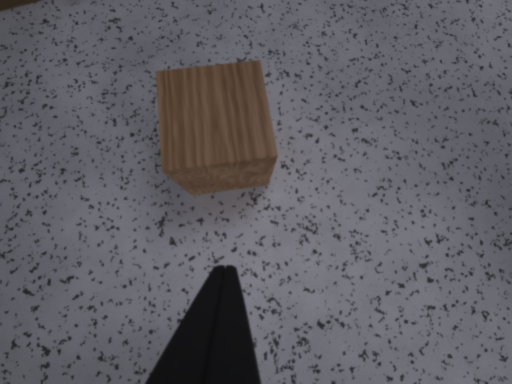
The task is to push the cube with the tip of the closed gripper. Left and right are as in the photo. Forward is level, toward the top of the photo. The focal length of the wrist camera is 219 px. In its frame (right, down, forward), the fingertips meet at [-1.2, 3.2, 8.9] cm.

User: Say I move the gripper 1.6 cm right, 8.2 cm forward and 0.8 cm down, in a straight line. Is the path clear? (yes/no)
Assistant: no

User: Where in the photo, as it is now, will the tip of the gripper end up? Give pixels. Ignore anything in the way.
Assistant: [261, 104]

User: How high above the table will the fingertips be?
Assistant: 3.2 cm
